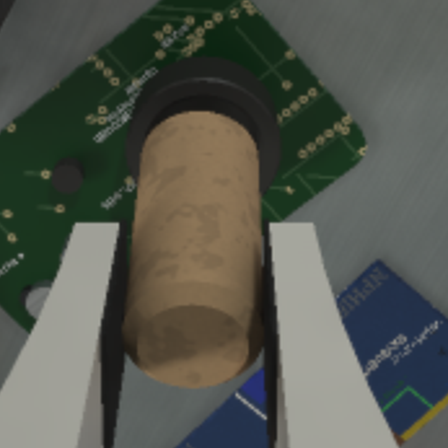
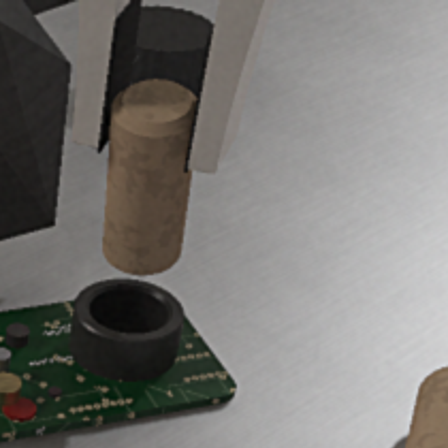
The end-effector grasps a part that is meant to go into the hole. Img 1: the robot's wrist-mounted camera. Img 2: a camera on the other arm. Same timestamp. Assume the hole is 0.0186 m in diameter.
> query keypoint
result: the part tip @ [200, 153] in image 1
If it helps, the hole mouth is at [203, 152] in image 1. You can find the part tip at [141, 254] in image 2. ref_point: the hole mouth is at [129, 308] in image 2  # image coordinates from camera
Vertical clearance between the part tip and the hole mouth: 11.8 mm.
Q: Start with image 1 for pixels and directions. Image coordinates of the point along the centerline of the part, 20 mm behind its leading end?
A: [197, 234]

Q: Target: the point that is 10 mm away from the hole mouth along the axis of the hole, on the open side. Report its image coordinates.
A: [202, 176]

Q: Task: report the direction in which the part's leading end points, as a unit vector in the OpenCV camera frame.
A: [-0.01, -0.50, 0.87]

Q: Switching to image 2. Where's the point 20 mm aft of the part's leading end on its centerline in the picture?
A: [148, 186]

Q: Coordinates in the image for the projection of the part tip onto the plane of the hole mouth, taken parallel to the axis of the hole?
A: [134, 297]

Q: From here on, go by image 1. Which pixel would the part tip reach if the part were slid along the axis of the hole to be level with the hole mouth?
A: [201, 125]

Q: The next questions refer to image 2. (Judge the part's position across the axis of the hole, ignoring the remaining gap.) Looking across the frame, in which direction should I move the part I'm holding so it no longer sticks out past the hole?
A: To the left.

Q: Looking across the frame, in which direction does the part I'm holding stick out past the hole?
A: To the right.

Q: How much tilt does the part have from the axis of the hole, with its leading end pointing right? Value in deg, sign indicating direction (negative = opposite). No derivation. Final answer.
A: 3

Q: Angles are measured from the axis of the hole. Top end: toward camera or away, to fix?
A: away

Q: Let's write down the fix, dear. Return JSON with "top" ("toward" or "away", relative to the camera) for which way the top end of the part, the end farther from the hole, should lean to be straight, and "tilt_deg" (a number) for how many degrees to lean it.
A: {"top": "away", "tilt_deg": 12}

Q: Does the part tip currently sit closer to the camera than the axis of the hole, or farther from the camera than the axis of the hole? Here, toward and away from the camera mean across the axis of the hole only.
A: farther

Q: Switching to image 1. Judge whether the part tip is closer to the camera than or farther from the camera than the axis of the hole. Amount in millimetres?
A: 4.8 mm closer

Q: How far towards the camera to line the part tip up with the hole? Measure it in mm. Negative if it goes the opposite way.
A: -4.8
